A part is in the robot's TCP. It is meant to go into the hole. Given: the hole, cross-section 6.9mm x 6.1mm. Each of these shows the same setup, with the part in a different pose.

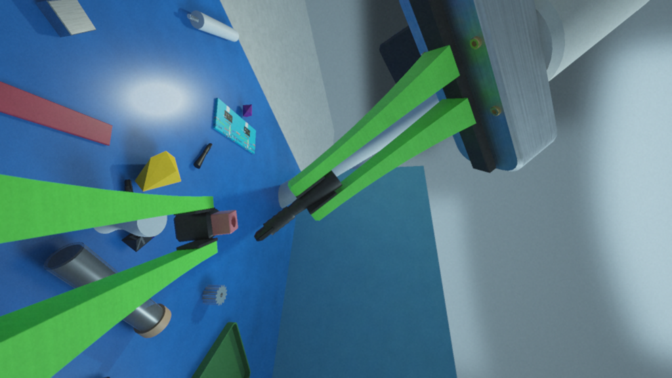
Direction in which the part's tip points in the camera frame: [-0.79, 0.61, -0.07]
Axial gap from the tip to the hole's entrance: 9.8 mm

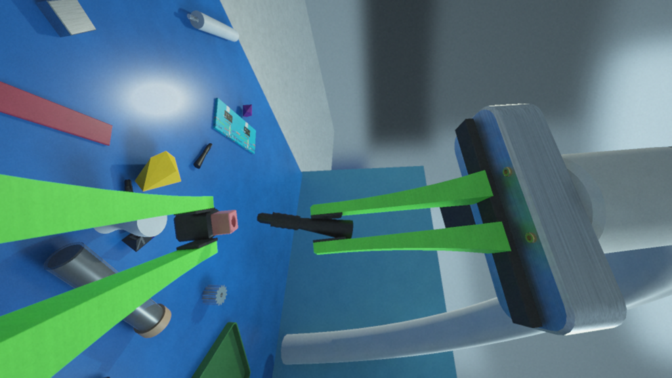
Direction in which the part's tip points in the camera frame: [-0.97, -0.17, -0.16]
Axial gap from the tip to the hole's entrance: 10.1 mm
